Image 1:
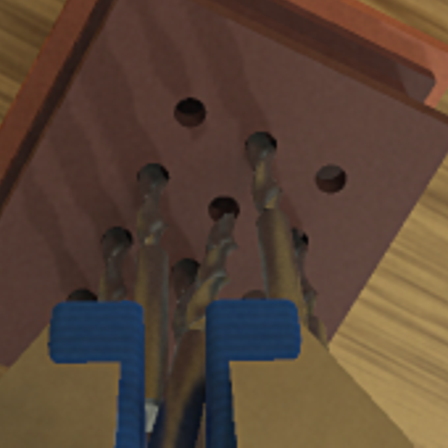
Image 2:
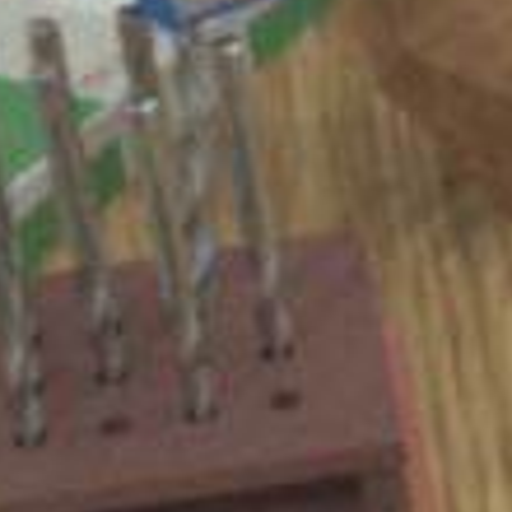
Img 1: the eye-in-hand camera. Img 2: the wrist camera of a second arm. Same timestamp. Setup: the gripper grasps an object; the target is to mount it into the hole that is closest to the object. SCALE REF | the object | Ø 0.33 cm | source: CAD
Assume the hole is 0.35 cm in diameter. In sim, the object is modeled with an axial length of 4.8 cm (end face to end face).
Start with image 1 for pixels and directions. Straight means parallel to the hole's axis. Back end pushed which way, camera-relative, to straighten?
Away from the camera.
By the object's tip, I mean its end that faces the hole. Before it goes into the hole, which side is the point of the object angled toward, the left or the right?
It's angled toward the right.
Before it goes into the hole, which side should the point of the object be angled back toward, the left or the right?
It should be angled back toward the left.
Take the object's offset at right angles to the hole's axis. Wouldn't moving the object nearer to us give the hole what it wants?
No
